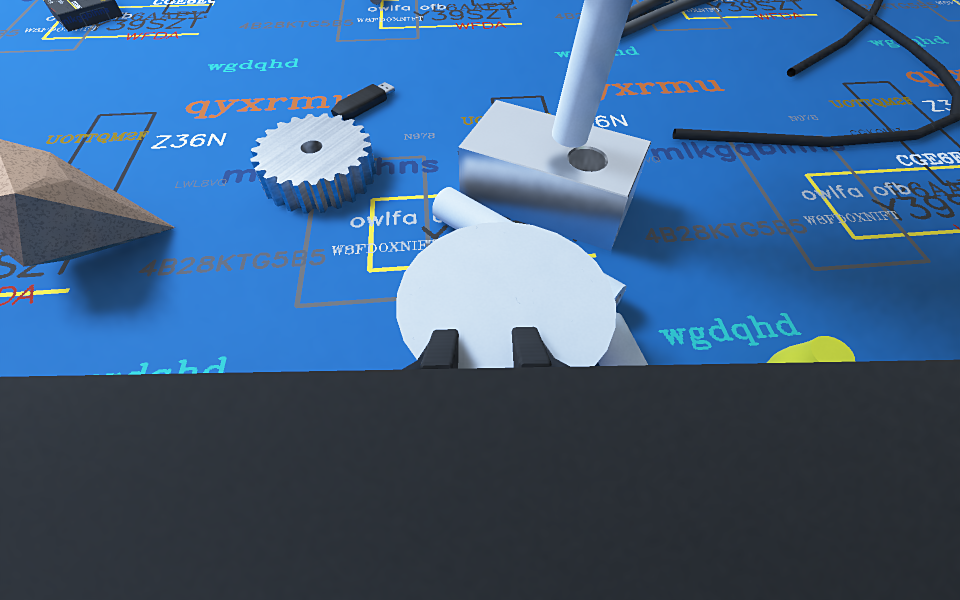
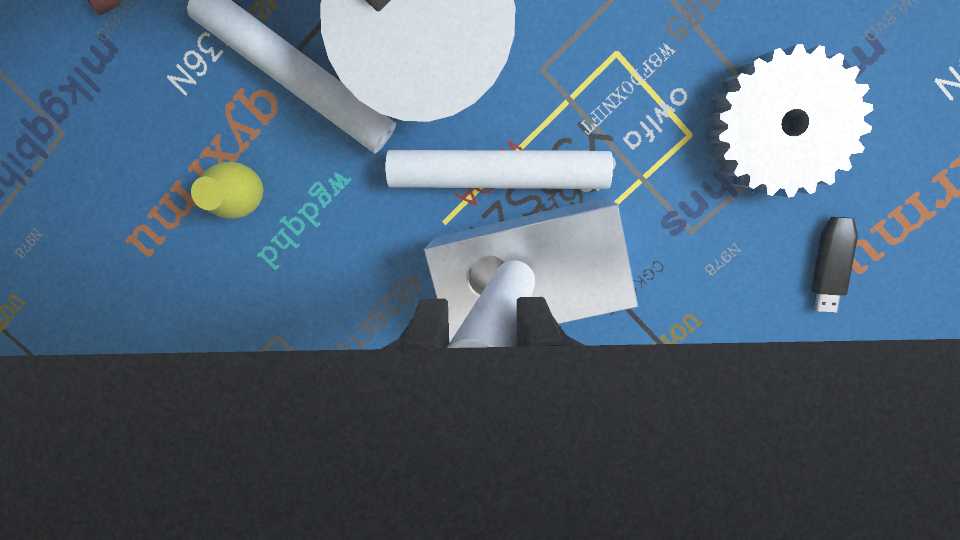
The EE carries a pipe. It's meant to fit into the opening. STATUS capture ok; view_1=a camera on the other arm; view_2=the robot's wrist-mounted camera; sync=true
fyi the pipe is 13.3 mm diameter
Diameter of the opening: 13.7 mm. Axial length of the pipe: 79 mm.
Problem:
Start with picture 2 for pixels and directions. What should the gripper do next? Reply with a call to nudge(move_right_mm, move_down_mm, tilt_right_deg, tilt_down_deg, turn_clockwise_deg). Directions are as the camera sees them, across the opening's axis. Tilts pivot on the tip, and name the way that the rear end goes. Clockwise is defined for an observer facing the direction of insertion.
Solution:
nudge(-8.7, 0.4, 6, 0, 0)

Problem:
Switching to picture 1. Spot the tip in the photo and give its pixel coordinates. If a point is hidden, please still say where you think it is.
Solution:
(569, 135)

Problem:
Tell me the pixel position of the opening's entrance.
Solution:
(587, 158)

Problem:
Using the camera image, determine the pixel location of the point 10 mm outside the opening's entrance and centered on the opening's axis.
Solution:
(592, 135)

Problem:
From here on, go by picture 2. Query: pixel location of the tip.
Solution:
(514, 280)

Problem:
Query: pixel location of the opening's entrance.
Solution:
(488, 277)

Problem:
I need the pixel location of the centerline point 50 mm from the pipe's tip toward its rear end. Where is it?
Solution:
(493, 327)

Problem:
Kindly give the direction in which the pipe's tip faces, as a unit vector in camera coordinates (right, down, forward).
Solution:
[0.16, -0.20, 0.97]

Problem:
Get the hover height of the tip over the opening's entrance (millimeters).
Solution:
6 mm

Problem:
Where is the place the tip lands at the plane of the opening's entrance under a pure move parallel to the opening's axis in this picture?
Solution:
(514, 276)

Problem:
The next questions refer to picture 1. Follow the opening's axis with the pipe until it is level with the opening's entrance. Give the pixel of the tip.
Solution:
(567, 149)
